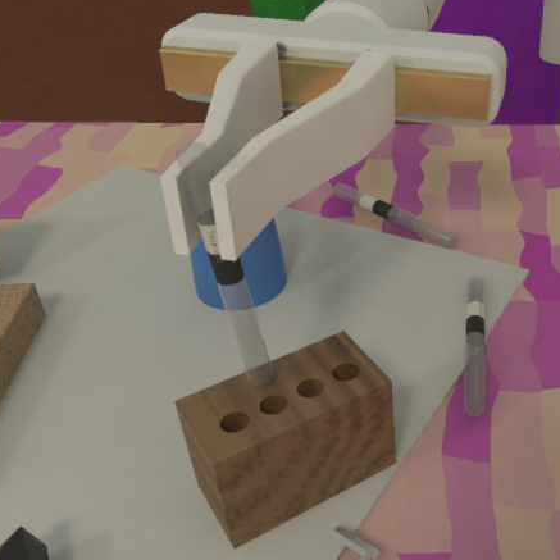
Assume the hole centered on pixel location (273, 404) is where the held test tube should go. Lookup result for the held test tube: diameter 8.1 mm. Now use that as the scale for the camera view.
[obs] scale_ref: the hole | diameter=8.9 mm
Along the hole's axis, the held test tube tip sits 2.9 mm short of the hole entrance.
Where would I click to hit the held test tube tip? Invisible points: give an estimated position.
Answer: (261, 377)

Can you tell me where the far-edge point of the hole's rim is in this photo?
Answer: (271, 395)

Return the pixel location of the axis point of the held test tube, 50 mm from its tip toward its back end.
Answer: (223, 254)

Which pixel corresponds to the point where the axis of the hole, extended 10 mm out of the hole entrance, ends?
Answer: (269, 381)

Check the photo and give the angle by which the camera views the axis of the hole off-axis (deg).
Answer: 46.7°

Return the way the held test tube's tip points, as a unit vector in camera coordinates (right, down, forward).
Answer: [0.05, 0.78, 0.62]

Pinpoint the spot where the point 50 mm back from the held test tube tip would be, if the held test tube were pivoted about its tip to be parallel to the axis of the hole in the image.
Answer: (237, 247)

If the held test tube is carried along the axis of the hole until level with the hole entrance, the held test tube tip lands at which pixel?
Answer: (262, 383)

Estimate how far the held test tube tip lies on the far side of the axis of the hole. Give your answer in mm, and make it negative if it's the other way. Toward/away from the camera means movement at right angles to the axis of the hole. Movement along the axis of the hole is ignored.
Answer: 11

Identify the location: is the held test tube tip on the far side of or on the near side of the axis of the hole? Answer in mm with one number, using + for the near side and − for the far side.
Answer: -11

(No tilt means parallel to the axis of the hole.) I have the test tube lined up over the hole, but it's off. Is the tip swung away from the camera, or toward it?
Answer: Away from the camera.

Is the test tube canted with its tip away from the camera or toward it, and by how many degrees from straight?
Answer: Tip away from the camera, 2.5°

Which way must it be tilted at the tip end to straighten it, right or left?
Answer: left

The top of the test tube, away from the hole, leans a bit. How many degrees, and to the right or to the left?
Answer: 4.5° to the left

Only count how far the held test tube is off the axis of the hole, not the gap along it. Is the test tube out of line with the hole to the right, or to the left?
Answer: left

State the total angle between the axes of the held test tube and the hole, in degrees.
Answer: 5.2°
